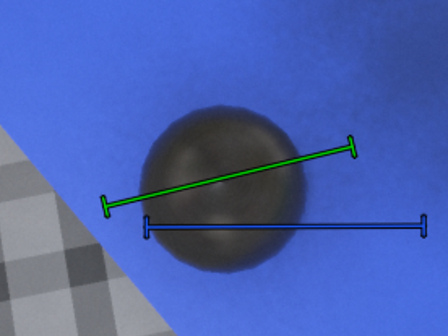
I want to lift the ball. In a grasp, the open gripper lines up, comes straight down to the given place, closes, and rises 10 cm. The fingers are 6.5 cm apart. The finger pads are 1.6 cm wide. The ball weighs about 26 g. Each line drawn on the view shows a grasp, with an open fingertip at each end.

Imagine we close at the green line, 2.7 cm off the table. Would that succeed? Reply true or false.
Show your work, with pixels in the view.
Open fingertips: [105, 206] and [352, 146]
Way in: clear.
The fingers overlap it by 1.7 cm from their tips.
Width at the pads: 4.1 cm
Once gripped, the pads press on it about 10° from head-on.
Weight: about 26 g
Center of mass: [223, 189], 0.2 cm horizontally from the middle of where it's gripped
The pads can hold that.
Answer: true
